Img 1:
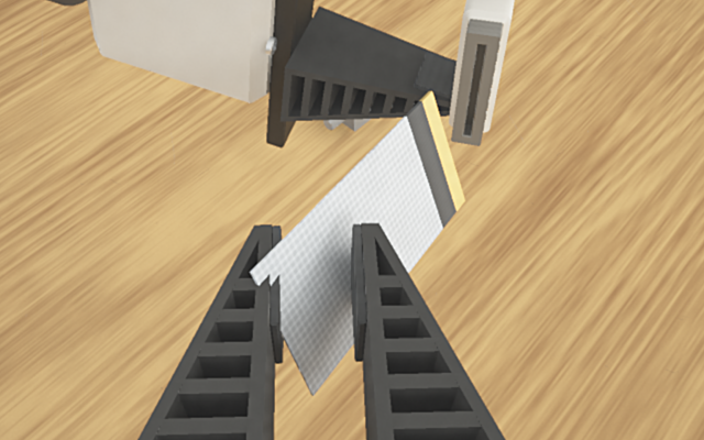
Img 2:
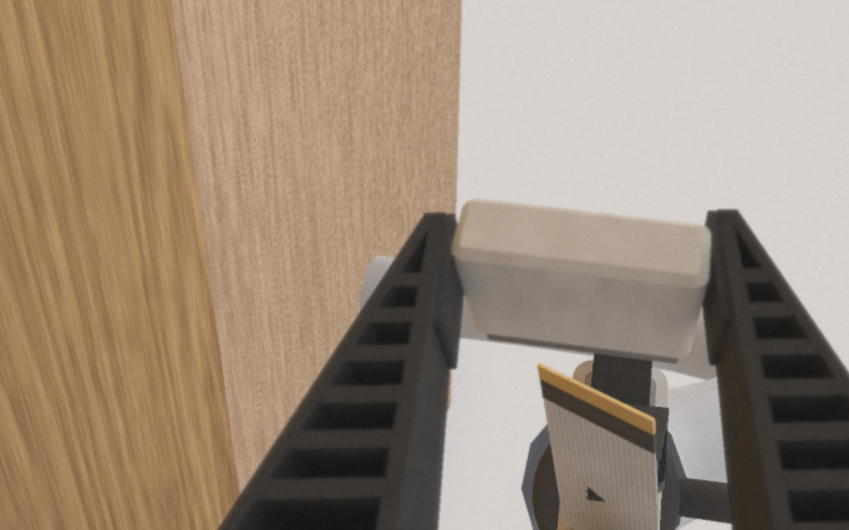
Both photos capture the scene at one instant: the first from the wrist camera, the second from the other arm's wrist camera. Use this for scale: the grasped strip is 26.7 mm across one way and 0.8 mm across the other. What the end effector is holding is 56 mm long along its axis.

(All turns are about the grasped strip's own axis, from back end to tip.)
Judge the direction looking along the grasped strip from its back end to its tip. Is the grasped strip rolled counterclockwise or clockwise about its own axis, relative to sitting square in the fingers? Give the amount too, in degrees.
Counterclockwise, 24°
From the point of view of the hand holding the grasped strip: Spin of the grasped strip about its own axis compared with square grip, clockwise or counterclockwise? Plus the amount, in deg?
Counterclockwise, 24°
